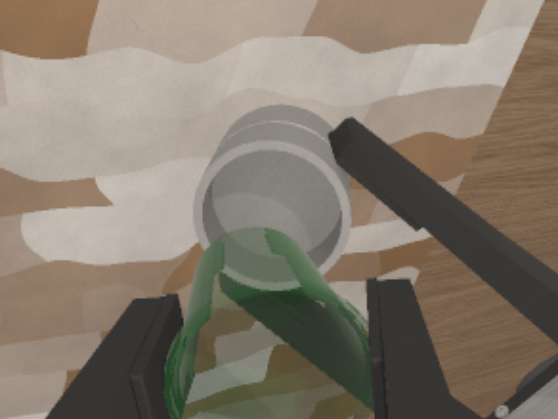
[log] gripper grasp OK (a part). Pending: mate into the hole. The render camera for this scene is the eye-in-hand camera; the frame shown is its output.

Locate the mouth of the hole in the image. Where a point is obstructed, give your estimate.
(272, 219)

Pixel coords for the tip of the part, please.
(254, 283)

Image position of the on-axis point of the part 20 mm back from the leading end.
(264, 329)

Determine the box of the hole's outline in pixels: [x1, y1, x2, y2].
[202, 150, 341, 282]

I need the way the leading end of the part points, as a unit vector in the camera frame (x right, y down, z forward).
[-0.20, -0.48, 0.85]

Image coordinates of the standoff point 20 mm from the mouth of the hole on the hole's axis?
(264, 251)

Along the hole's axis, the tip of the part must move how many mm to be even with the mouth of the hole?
26.5 mm

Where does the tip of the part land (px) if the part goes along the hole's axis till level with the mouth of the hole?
(265, 236)

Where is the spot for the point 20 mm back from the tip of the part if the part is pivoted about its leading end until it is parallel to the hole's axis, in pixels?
(243, 328)

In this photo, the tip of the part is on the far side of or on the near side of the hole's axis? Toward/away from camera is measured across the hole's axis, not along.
far side

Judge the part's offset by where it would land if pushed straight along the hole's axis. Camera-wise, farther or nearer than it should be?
Farther

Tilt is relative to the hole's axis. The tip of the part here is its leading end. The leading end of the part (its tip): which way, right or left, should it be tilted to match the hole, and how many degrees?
Right, 11°

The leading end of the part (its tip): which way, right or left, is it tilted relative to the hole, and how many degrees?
Left, 11°

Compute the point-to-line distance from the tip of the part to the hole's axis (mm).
4.7 mm
